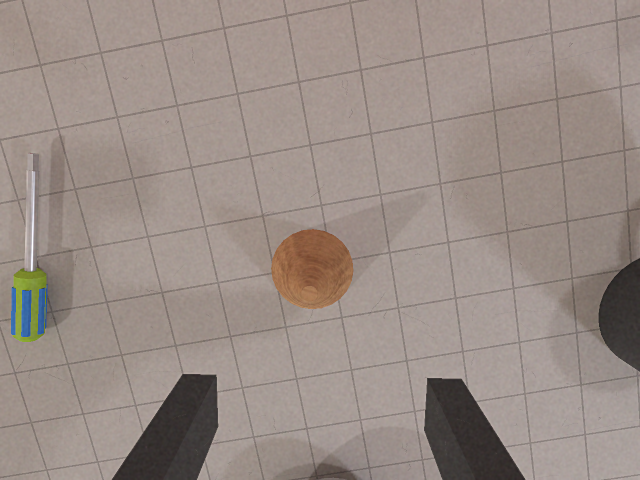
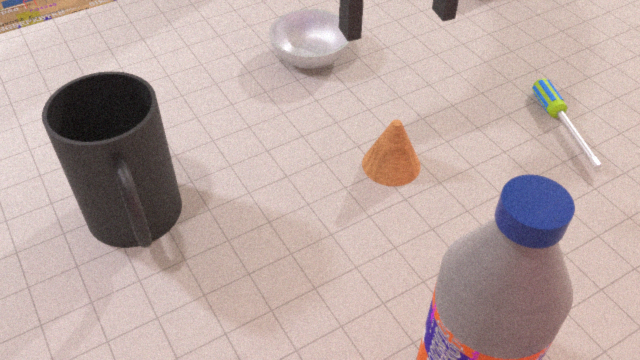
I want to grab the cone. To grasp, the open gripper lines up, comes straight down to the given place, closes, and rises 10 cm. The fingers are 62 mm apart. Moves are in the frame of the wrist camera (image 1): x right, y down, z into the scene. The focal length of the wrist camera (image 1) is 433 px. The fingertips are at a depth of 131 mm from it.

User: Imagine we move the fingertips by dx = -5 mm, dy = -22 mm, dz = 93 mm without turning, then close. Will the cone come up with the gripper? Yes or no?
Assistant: Yes

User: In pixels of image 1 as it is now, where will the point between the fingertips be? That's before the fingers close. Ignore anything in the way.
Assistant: [310, 290]

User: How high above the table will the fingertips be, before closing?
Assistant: 44 mm

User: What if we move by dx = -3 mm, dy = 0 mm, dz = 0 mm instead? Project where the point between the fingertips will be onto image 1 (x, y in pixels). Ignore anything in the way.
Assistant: [309, 399]

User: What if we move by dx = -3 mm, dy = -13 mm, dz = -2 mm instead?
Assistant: [312, 357]
